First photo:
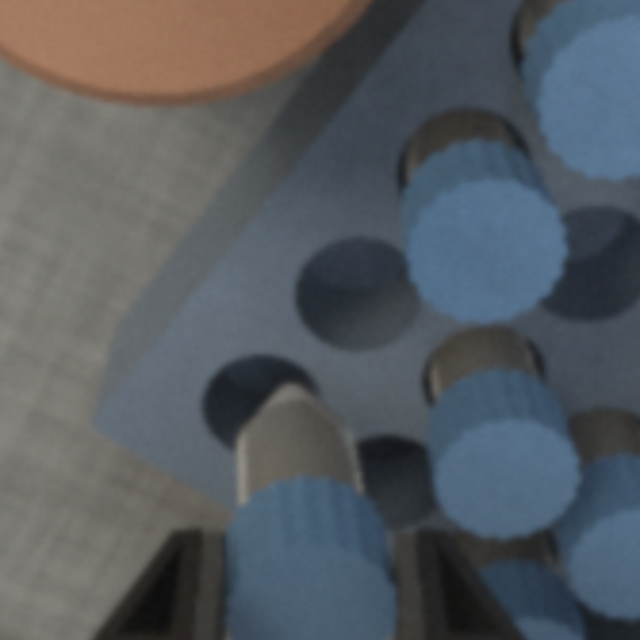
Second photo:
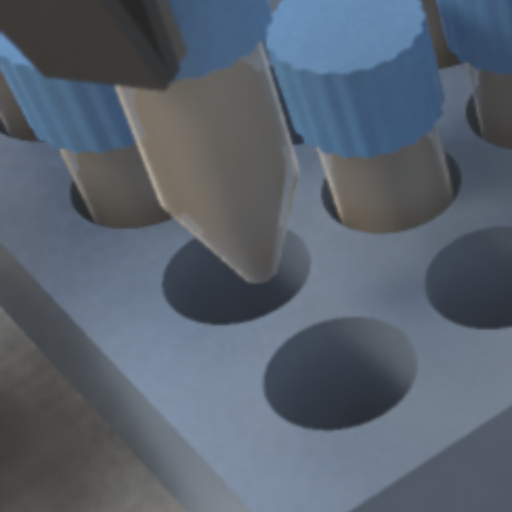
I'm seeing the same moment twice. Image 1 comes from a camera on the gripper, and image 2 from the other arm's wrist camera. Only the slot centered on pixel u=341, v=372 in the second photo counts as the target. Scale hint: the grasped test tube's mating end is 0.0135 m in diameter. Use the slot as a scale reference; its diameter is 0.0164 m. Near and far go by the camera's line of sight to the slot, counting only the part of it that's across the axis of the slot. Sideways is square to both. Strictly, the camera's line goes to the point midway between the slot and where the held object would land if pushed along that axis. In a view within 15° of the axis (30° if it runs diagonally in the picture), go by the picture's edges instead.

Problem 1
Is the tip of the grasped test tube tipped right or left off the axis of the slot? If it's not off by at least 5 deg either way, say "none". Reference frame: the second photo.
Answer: none

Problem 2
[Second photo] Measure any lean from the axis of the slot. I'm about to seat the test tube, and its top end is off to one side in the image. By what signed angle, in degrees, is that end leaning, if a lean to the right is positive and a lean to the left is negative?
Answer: 2°

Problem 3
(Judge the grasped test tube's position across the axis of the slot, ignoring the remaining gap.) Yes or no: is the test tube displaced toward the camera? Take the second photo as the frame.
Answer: No

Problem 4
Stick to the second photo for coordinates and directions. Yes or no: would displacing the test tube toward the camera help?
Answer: Yes

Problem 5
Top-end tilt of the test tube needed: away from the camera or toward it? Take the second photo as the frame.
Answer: The top end needs tilting 3° toward the camera.

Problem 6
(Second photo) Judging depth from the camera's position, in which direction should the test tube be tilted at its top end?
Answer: Toward the camera's position

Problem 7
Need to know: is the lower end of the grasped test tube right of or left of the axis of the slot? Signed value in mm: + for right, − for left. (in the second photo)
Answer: -4.1

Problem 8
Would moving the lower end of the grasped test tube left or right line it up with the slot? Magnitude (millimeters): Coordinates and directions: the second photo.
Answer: 4.1 mm right
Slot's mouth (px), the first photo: (263, 407)
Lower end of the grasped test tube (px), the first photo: (291, 396)
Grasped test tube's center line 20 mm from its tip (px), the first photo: (300, 488)
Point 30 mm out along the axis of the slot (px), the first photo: (254, 545)
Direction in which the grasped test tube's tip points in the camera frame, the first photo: [-0.06, -0.49, 0.87]
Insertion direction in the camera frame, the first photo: [0.00, -0.49, 0.87]
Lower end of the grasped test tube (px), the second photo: (260, 272)
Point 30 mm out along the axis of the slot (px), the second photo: (263, 160)
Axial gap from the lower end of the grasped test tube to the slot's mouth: 10.0 mm
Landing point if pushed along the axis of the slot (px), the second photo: (285, 336)
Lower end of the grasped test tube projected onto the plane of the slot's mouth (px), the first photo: (292, 357)

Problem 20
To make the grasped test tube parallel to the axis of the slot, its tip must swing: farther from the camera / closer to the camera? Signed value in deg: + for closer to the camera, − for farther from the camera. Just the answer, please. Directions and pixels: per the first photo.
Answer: 0
